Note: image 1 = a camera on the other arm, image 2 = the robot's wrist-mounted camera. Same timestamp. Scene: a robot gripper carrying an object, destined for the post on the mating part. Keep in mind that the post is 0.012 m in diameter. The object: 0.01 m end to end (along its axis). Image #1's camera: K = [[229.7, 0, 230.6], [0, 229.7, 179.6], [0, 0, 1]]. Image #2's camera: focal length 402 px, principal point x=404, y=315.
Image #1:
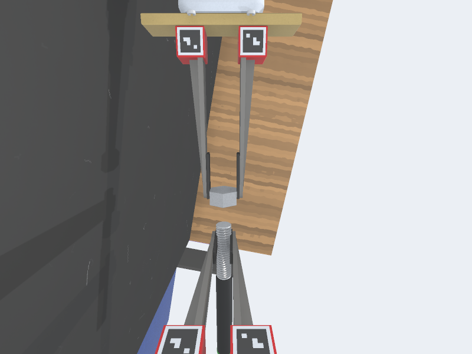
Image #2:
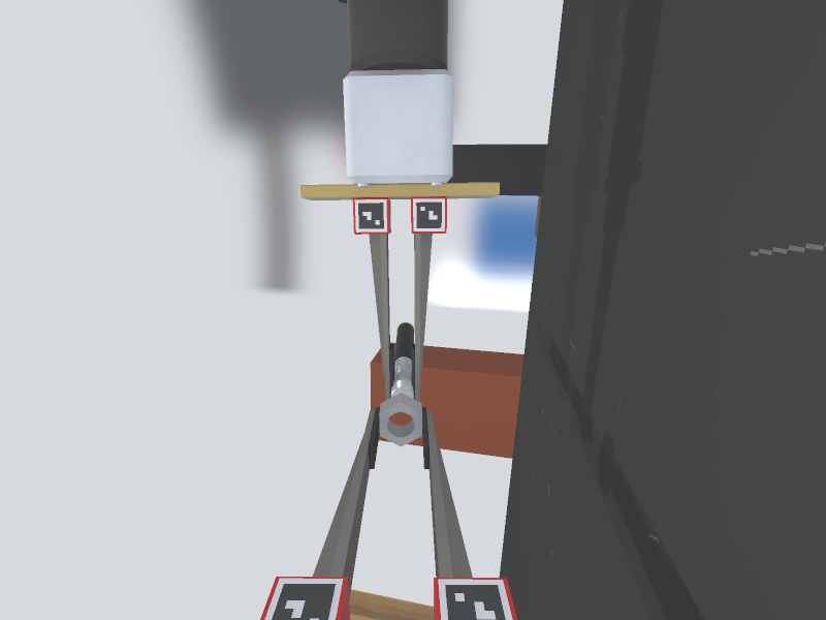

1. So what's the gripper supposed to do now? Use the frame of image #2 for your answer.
It's lined up and straight, so slide it straight on.
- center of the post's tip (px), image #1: x=223, y=224
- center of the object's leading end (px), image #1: x=223, y=202
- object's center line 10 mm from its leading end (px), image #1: x=223, y=189
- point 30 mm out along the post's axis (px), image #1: x=223, y=186
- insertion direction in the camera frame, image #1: [0.00, 0.97, 0.23]
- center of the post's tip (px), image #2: x=402, y=397
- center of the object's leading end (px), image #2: x=401, y=413
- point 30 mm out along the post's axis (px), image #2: x=400, y=428
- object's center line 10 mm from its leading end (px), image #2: x=400, y=424
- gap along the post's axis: 17.2 mm
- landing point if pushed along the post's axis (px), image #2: x=402, y=397
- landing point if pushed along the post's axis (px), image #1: x=223, y=224
